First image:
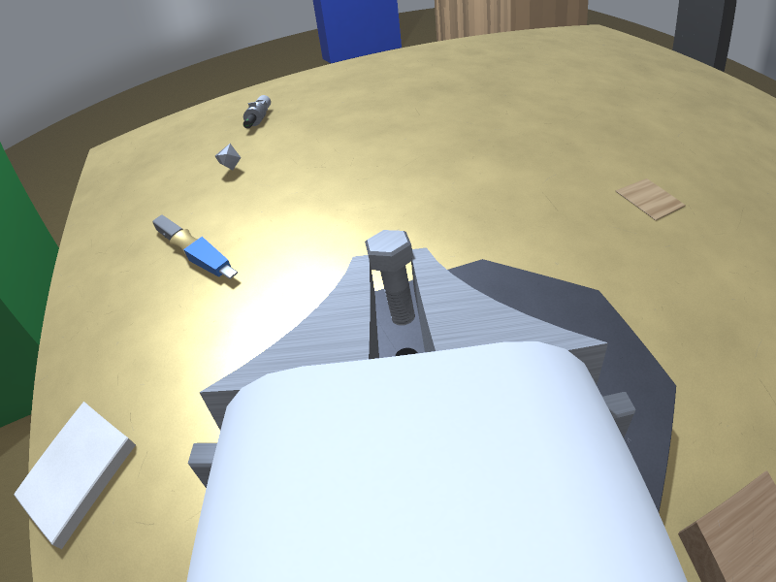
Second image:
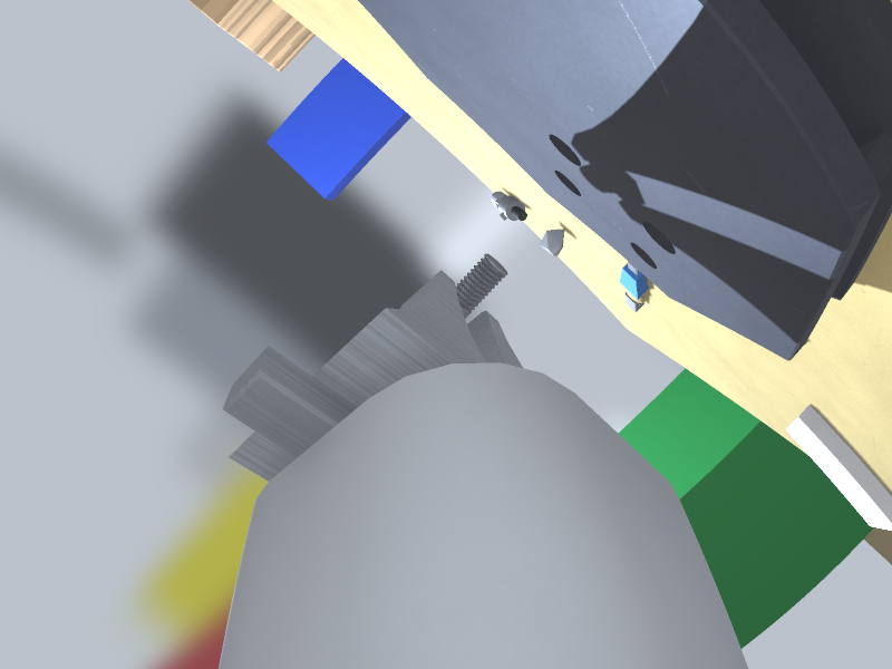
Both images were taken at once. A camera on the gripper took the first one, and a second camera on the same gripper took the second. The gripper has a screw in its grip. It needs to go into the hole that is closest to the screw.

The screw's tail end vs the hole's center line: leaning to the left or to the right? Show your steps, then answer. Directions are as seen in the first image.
Tip at (403, 317)
30 mm back along its center line: (387, 241)
If it were straight, that would be at (395, 247)
The difference has a component of 7.9 px to the left
At about 3.55 px/mm, that's 7.9 / 3.55 = 2.2 mm
Its tail end leans asin(2.2 / 30) = 4° that way, so its tip points to the right
Final answer: Left
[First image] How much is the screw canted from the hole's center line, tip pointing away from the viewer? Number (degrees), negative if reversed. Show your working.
Tip at (403, 317)
30 mm back along its center line: (387, 241)
If it were straight, that would be at (395, 247)
The difference has a component of 7.6 px away from the viewer
At about 2.24 px/mm, that's 7.6 / 2.24 = 3.4 mm
Its tail end leans asin(3.4 / 30) = 7° that way, so its tip points toward the viewer
Final answer: -7
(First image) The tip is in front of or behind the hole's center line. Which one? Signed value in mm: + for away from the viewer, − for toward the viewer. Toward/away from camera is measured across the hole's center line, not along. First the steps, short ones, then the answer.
The first image: tip at (403, 317), hole at (406, 357)
The second image: tip at (497, 263), hole at (567, 183)
Let g be the gap along the axis, d the offset away from the first image's camera, and s the offset to the right in the first image
s ≈ 0.2 mm
In the first image it looks 13.1 mm out along the axis: 0.59 g + 0.81 d = 13.1
In the second image it looks 26.8 mm out along the axis: 0.98 g + 0.17 d - 0.08 s = 26.8
Solving: g = 28.1 mm, d = -4.3 mm
Final answer: -4.3
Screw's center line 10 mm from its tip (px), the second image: (470, 291)
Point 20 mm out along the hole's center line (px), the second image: (514, 236)
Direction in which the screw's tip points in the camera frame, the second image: [0.66, -0.69, -0.31]
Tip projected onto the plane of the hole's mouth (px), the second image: (574, 185)
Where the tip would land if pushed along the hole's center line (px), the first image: (408, 366)
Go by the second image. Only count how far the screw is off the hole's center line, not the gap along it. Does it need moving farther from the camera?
Yes.
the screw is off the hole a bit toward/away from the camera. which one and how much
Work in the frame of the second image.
toward, 4.0 mm
